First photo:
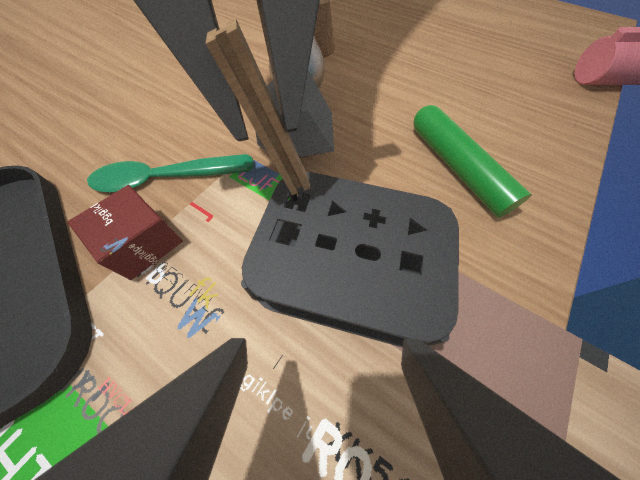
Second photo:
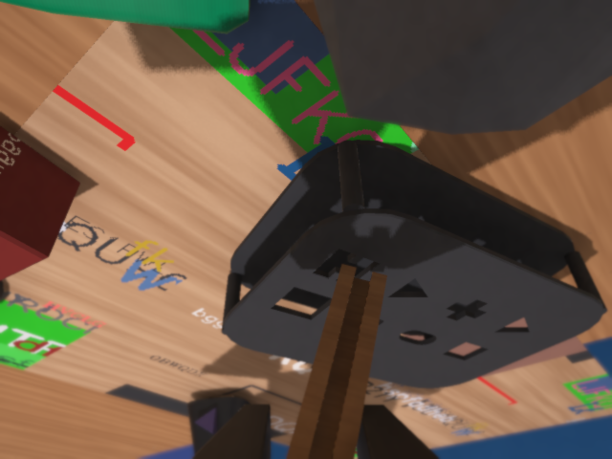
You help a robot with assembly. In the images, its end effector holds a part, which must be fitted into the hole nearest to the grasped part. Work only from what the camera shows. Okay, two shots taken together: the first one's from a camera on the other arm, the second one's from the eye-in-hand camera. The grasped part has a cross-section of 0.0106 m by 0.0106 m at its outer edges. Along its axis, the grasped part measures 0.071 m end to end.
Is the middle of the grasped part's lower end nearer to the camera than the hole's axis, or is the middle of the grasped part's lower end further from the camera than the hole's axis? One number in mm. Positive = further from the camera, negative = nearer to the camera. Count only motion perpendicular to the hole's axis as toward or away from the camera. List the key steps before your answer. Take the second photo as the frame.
The second photo: tip at [360, 284], hole at [345, 268]
The first photo: tip at [299, 184], hole at [297, 200]
Let g be the gap along the axis, d the offset away from the second photo's camera, and s the offset to the right in the second photo
s ≈ 3.4 mm
In the second photo it looks 4.0 mm out along the axis: 0.83 g + 0.56 d - 0.01 s = 4.0
In the first photo it looks 8.4 mm out along the axis: 0.6 g - 0.77 d + 0.23 s = 8.4
Solving: g = 7.6 mm, d = -4.0 mm
Final answer: -4.0

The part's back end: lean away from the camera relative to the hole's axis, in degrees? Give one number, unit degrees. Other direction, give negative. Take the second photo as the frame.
-11

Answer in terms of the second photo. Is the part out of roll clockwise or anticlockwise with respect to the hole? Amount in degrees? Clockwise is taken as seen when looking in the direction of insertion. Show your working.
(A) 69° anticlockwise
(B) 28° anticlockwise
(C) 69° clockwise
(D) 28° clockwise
Across its tip, its midline runs from [338, 278] to [382, 290]
Matched to the hole, that would run from [342, 272] to [378, 296]
So it's rolled about 28° anticlockwise
Final answer: B

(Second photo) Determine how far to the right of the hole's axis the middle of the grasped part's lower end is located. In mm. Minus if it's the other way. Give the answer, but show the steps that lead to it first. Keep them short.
Tip at [360, 284], hole at [345, 268]
Gap along the axis ≈ 7.5 mm
Pushed straight in, it lands at [358, 258]
Its miss has a component of 13.5 px to the right
Scale that way ≈ 3.99 px/mm
Offset = 13.5 / 3.99 = 3.4 mm
Final answer: 3.4

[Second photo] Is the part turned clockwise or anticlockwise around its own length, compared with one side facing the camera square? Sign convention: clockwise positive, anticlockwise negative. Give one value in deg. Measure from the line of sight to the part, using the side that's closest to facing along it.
1
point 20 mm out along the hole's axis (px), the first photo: [295, 176]
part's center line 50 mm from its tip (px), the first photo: [254, 95]
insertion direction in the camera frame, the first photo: [-0.01, 0.47, 0.88]
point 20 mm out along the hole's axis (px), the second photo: [351, 341]
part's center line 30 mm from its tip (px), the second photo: [333, 400]
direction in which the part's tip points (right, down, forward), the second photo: [0.26, -0.65, 0.72]
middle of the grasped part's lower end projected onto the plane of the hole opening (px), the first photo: [300, 193]

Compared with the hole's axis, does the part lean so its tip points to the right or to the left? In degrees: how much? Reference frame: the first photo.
right, 17°

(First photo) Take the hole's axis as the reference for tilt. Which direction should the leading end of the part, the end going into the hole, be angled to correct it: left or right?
left
